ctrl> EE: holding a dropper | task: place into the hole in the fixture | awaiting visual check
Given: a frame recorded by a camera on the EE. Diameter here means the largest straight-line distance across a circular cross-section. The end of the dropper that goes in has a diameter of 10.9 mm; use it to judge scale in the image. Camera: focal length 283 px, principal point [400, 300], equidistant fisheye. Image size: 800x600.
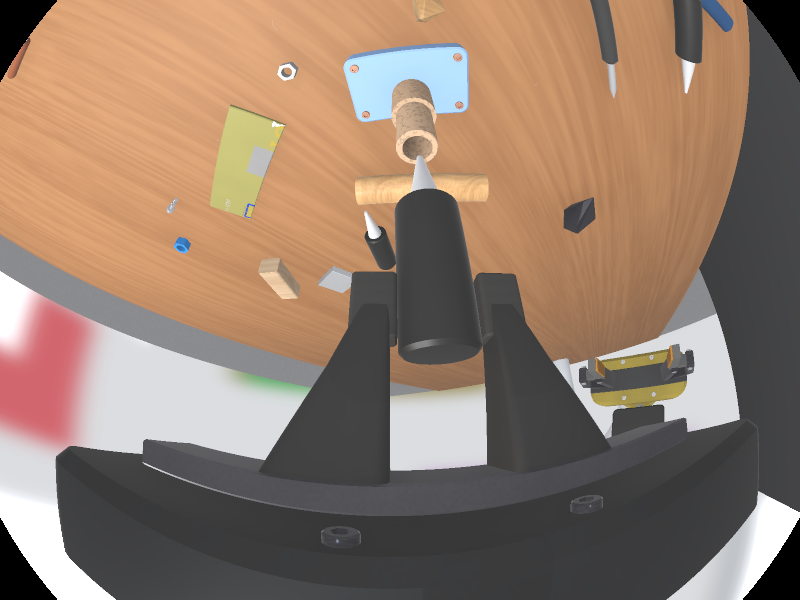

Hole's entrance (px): [417, 148]
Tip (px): [419, 157]

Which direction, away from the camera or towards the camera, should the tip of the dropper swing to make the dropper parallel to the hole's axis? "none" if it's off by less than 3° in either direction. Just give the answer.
none

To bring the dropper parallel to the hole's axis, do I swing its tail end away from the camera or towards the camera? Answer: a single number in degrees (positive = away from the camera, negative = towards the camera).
-1
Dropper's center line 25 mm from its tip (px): [425, 205]
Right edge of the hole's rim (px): [432, 147]

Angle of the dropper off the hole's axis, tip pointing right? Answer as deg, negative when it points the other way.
-1

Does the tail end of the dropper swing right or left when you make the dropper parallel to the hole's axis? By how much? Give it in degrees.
1° left
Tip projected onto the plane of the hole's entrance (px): [418, 146]
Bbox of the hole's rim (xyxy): [402, 135, 432, 160]
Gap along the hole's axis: 8 mm
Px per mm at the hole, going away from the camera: 2.1
